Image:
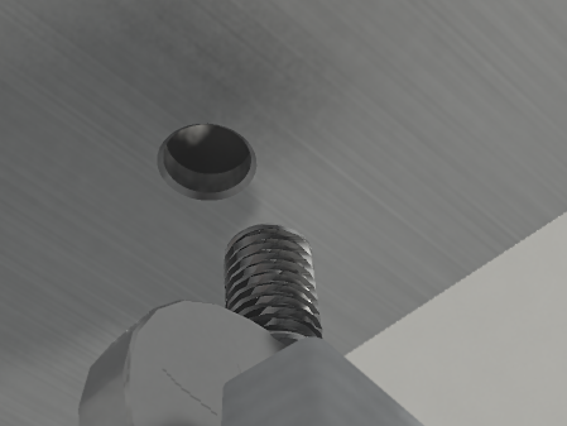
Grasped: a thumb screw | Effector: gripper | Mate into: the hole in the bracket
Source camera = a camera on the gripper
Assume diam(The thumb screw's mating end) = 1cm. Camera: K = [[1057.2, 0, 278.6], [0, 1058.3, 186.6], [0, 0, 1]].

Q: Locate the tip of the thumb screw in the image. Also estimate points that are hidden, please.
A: [268, 254]
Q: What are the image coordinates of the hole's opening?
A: [206, 163]
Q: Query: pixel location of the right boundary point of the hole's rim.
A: [251, 165]
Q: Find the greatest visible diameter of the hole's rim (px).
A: 88
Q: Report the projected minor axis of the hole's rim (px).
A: 68
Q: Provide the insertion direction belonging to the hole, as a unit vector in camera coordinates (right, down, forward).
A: [0.00, -0.65, 0.76]
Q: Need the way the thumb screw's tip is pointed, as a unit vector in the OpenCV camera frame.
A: [-0.06, -0.63, 0.77]
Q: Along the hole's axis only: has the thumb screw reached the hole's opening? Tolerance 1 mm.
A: No
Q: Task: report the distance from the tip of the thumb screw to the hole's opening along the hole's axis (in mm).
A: 11.6
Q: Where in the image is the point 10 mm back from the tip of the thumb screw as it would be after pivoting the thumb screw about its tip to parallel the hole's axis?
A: [266, 322]
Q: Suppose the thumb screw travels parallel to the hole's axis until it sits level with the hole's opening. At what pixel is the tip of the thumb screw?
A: [269, 185]
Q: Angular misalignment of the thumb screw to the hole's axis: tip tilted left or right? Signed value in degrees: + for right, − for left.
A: -4
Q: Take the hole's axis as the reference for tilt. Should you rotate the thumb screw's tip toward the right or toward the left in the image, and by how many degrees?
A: Toward the right, 4°
